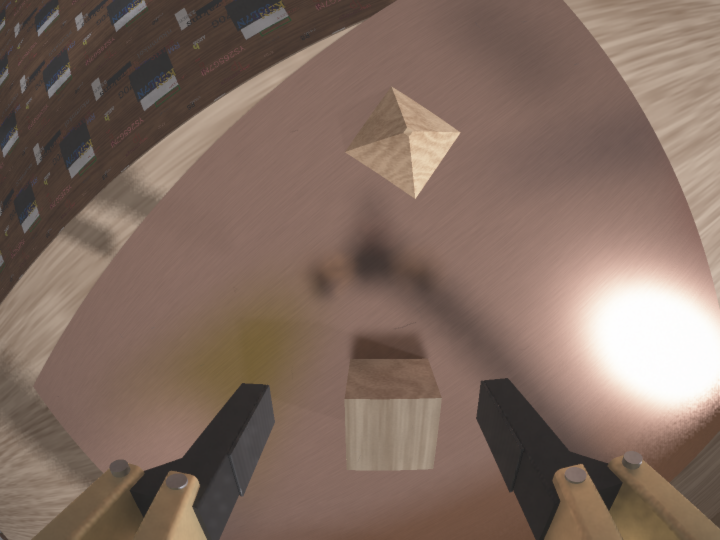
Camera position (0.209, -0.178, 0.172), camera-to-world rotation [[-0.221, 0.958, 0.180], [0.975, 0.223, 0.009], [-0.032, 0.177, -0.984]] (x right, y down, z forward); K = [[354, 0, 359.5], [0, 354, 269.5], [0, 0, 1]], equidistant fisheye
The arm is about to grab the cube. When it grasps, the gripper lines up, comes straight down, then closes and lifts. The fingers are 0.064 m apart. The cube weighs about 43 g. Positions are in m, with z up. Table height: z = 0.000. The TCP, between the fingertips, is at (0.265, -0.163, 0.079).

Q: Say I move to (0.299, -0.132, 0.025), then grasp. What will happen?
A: A finger hits the cube on the way in.

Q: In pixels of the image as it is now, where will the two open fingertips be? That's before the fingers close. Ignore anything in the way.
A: (353, 416) and (481, 410)

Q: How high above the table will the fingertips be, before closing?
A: 0.025 m

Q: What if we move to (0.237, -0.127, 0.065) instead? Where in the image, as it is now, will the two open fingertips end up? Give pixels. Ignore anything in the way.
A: (405, 334) and (578, 323)

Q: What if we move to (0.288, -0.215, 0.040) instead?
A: (181, 368) and (316, 375)

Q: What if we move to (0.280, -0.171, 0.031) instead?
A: (277, 370) and (420, 369)

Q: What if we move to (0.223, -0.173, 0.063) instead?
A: (273, 259) and (474, 254)

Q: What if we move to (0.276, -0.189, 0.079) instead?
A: (196, 407) and (388, 416)

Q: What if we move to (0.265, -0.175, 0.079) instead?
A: (237, 393) and (443, 394)

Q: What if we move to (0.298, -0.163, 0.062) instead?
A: (274, 447) and (436, 447)

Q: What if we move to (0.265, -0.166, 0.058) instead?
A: (279, 372) and (455, 369)
